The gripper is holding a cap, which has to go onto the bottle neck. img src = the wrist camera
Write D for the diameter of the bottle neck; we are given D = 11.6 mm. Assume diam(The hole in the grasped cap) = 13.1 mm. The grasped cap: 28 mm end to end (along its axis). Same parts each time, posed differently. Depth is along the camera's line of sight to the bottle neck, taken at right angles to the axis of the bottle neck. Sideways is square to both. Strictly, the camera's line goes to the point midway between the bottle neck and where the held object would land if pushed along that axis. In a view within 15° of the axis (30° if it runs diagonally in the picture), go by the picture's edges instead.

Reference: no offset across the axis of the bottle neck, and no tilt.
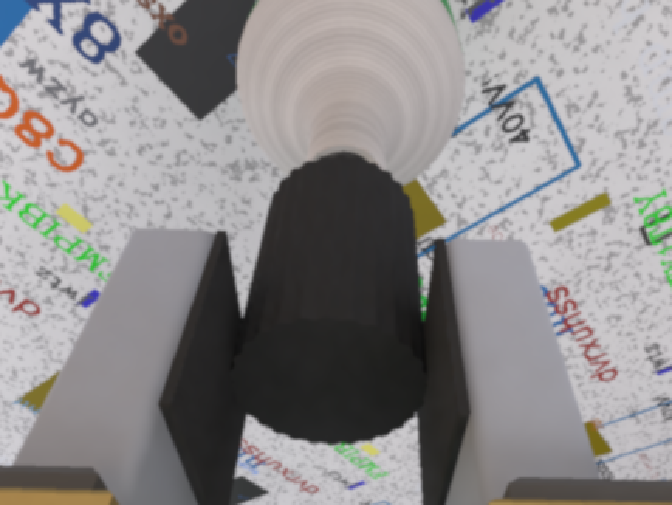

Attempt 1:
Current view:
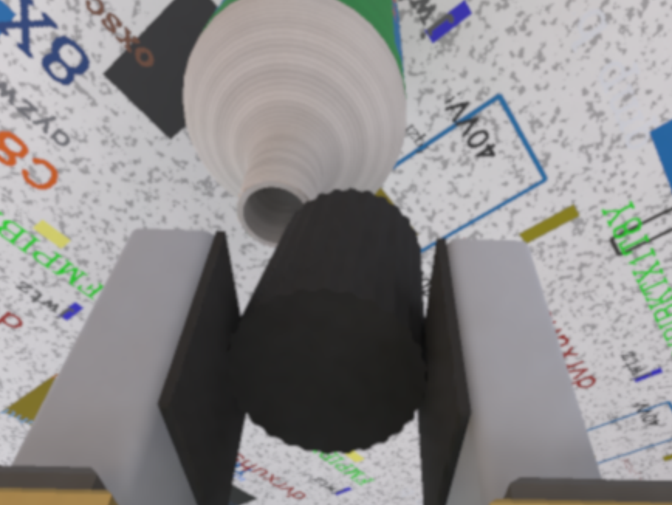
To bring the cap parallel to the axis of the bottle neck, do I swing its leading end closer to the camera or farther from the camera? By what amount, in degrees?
13 degrees closer
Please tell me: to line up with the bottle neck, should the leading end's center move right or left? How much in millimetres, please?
11.1 mm left
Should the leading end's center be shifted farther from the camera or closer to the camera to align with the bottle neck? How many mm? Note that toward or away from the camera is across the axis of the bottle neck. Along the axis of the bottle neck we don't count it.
2.2 mm farther
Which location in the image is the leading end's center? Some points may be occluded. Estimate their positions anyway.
(351, 257)
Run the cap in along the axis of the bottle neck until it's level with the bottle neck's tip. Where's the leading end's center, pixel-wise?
(353, 216)

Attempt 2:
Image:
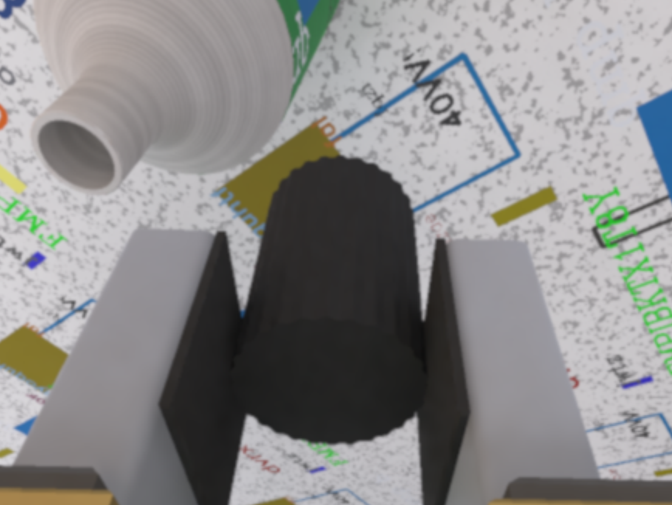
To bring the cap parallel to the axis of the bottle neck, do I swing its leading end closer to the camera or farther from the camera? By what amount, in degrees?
6 degrees closer
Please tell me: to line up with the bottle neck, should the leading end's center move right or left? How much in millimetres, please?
31.4 mm left
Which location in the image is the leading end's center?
(341, 223)
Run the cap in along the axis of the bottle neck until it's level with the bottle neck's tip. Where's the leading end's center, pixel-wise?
(343, 217)
